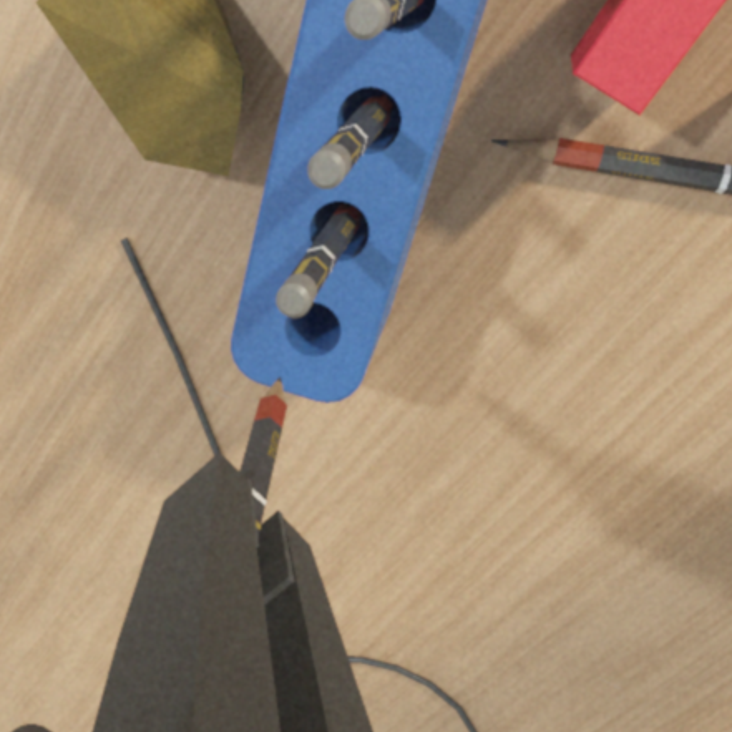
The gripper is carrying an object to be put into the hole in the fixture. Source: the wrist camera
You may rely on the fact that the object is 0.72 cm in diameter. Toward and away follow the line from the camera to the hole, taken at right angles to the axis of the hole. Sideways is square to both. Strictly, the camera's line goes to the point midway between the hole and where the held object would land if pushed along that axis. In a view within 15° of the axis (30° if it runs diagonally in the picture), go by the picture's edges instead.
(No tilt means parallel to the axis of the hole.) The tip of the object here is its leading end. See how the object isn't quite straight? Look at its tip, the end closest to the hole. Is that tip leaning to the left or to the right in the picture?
Left
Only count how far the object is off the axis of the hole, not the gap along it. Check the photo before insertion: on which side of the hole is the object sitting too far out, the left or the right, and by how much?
The left, 1.1 mm
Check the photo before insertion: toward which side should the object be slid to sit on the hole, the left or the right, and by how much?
The right, 1.1 mm
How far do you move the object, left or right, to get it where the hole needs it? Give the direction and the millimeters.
1.1 mm right
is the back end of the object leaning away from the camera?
no
